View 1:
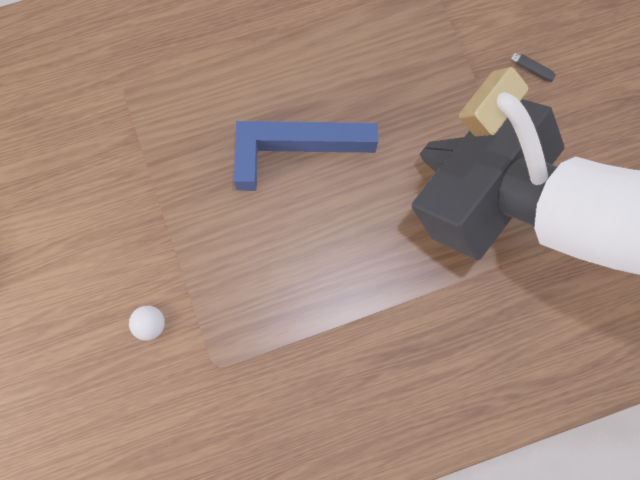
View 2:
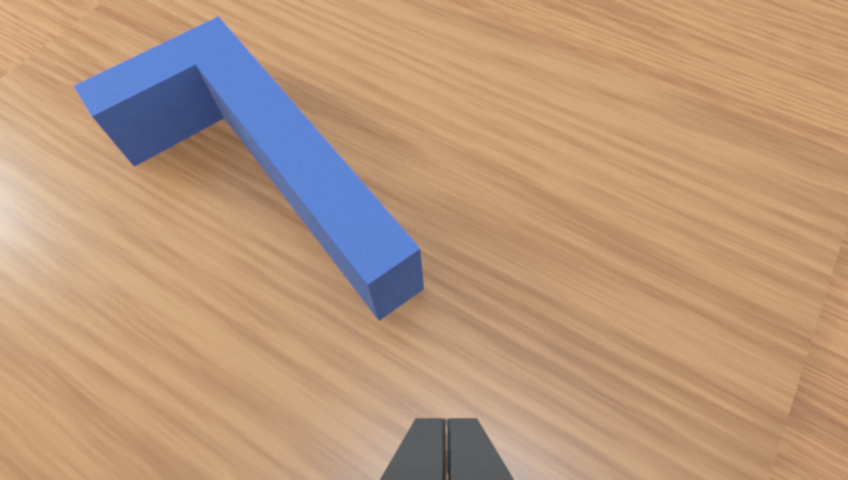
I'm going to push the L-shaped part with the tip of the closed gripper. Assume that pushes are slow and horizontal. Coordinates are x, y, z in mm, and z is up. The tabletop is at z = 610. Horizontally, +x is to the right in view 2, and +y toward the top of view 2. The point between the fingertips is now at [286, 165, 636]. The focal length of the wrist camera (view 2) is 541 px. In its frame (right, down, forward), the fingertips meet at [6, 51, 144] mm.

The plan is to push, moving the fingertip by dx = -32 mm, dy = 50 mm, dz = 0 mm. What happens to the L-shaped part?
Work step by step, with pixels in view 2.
The push goes from [446, 432] to [340, 264].
In view 2, it goes mostly up.
The center of mass is at [257, 142]. Projected to the push's height, it's at [249, 124].
The push's line passes through the center of mass.
Pushing up, through the center of mass, slides it with almost no turn.
Answer: It slides along with almost no turn.

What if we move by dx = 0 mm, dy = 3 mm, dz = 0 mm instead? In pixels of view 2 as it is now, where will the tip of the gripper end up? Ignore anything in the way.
[446, 422]

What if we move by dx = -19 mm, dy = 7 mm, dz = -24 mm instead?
[384, 424]

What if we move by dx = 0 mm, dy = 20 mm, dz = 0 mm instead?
[445, 360]
